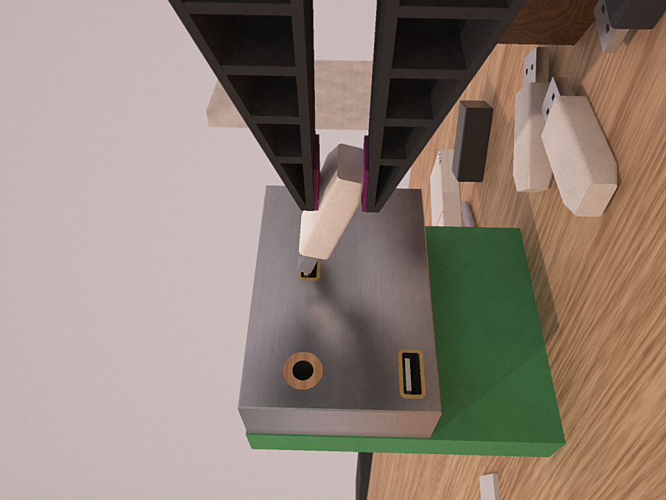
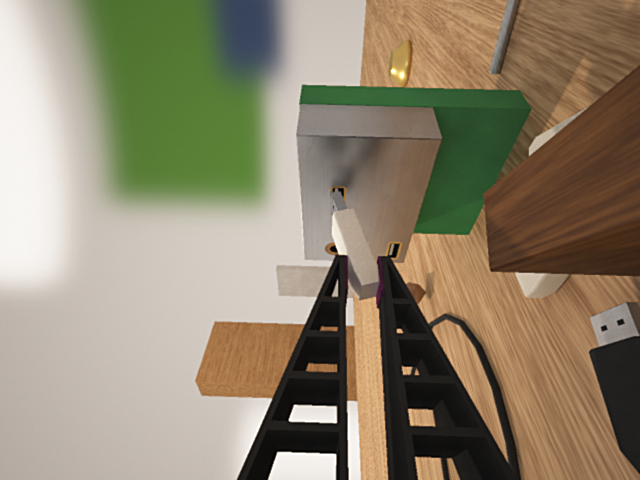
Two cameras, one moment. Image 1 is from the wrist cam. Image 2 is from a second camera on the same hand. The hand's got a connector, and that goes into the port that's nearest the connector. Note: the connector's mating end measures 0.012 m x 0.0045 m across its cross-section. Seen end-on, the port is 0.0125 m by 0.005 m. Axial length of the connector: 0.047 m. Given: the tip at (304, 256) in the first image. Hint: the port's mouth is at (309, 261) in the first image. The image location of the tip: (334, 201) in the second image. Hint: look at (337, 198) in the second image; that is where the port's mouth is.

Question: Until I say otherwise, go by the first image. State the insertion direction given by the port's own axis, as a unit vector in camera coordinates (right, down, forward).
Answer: [0.00, 0.57, 0.82]

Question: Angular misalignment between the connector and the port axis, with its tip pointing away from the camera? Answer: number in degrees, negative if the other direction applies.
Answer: +4

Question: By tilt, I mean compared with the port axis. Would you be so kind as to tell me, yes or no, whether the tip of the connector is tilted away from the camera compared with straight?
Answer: Yes

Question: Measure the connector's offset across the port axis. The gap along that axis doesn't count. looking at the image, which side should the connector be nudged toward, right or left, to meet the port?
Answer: right

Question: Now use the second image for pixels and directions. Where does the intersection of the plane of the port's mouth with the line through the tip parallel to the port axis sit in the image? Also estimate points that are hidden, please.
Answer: (334, 197)

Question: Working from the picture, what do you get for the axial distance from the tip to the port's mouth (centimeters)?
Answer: 0.22

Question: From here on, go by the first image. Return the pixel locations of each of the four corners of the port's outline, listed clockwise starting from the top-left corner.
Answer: (302, 245), (318, 245), (316, 277), (300, 277)

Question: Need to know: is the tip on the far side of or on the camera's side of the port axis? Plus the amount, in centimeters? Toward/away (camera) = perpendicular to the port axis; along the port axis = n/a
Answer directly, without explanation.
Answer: 0.04 cm to the far side

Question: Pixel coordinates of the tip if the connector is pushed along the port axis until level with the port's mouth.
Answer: (305, 260)

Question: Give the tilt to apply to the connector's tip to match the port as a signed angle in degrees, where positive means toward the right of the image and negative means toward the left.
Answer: +16°

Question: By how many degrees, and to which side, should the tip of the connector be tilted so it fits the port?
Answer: 16° to the right

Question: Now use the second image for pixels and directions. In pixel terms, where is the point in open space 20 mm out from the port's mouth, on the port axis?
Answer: (337, 232)

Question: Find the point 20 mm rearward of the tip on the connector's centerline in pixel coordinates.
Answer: (347, 235)

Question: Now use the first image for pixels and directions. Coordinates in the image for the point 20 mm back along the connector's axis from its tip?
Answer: (322, 221)

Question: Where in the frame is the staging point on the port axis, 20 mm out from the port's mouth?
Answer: (307, 223)
